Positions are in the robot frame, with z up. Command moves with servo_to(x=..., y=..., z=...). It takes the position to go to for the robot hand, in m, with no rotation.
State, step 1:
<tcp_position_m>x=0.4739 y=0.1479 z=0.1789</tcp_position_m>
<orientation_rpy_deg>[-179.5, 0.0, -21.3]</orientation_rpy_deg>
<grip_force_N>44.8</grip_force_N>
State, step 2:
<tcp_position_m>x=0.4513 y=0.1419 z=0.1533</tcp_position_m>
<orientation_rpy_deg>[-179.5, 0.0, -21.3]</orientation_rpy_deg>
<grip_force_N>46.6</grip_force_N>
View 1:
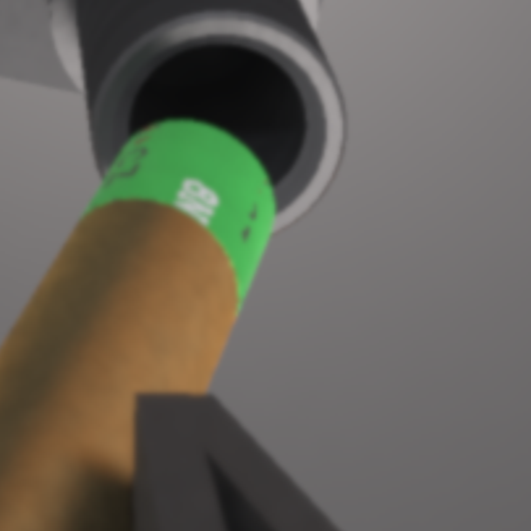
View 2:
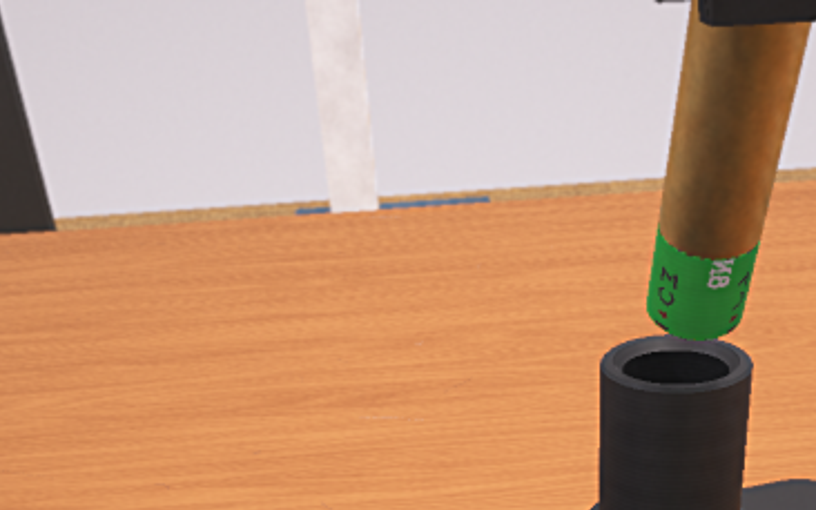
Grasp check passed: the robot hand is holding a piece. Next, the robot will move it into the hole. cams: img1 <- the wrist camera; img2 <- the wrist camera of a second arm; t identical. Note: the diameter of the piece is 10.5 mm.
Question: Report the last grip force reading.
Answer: 46.6 N
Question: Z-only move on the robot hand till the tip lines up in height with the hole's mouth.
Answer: servo_to(x=0.4513, y=0.1419, z=0.1469)
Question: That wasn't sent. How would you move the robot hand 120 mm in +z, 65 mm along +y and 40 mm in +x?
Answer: servo_to(x=0.4913, y=0.2069, z=0.2733)
